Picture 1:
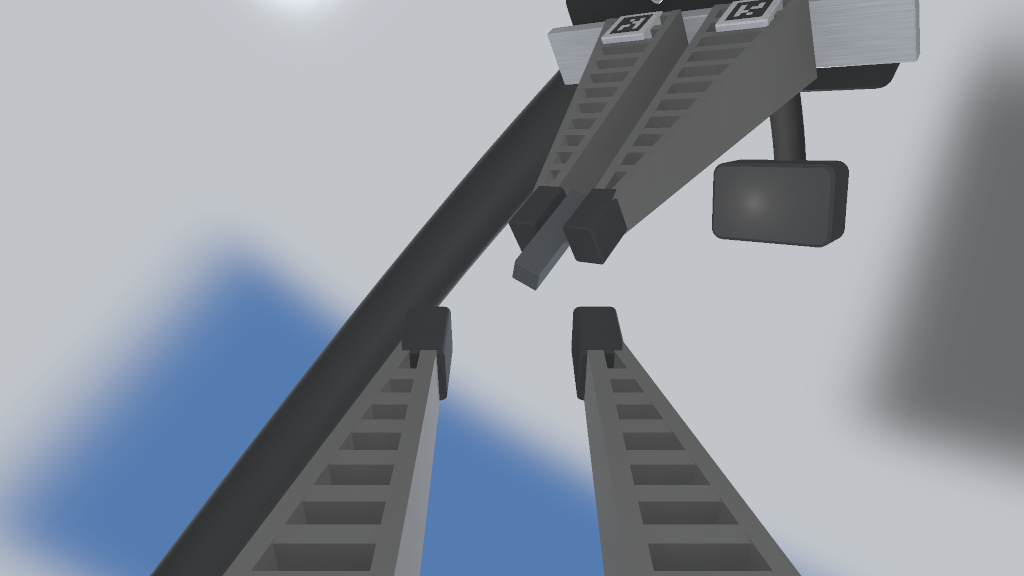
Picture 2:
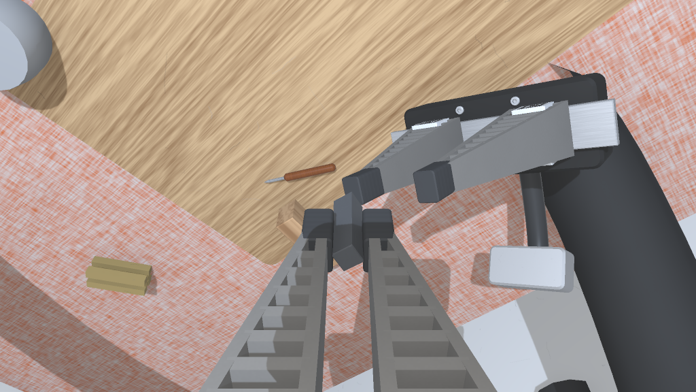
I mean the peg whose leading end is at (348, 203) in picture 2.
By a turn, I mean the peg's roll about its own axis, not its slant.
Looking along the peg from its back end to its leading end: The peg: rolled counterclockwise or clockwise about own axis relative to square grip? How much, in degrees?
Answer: counterclockwise, 31 degrees
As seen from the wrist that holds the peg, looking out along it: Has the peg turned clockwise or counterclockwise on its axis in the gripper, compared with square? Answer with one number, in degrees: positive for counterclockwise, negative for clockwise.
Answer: +31
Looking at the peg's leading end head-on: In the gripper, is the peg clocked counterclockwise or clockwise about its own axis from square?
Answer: clockwise
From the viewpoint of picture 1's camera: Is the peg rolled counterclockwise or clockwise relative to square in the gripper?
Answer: clockwise
